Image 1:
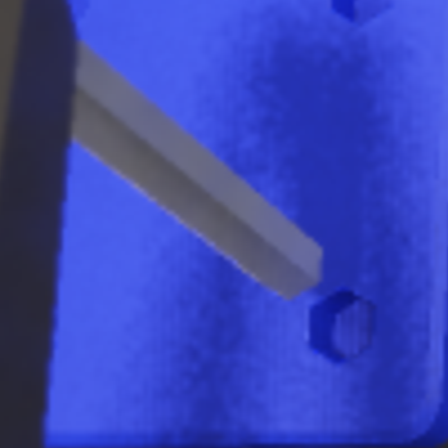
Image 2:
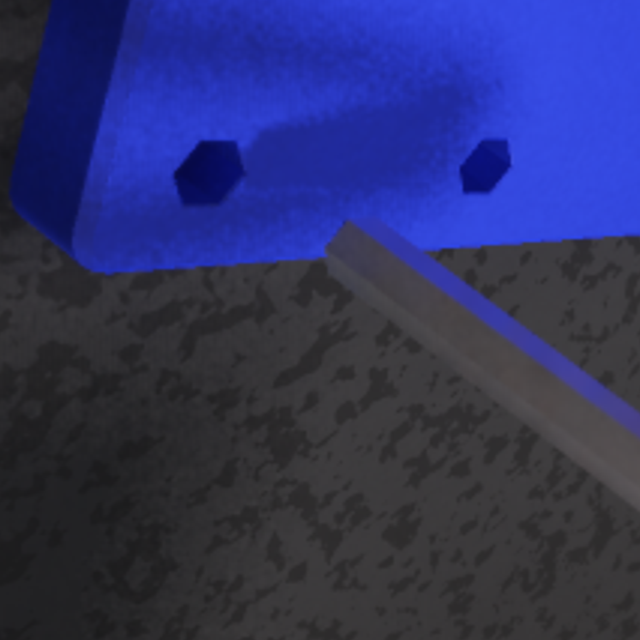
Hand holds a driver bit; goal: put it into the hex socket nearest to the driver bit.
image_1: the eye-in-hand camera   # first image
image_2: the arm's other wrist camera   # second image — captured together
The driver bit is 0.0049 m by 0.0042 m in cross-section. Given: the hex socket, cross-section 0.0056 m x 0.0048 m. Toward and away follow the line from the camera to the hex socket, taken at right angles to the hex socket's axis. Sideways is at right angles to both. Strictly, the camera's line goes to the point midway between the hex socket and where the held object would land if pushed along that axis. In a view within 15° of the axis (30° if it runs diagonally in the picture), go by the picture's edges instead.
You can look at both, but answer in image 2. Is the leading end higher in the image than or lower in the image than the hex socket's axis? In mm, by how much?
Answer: 1.8 mm higher
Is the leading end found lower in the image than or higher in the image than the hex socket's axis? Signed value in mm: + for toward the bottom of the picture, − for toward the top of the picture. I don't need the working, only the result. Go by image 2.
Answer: -1.8
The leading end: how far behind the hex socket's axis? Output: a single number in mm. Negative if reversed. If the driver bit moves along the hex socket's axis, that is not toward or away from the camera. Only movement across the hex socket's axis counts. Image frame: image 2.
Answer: 2.6
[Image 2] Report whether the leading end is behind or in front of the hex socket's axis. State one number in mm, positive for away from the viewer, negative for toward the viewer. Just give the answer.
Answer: 2.6
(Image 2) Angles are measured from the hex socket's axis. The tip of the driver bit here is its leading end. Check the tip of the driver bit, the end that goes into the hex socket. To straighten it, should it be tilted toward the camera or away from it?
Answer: Away from it
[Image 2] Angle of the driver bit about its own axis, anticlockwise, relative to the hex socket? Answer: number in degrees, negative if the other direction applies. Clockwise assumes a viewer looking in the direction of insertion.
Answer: 0
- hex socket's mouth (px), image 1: [339, 325]
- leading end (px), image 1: [292, 267]
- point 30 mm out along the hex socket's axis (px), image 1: [185, 281]
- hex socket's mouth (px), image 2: [210, 173]
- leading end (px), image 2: [348, 242]
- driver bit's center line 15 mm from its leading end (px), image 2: [512, 366]
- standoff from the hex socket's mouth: 10.3 mm
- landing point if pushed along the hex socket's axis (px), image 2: [251, 170]
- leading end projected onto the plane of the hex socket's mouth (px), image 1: [339, 282]
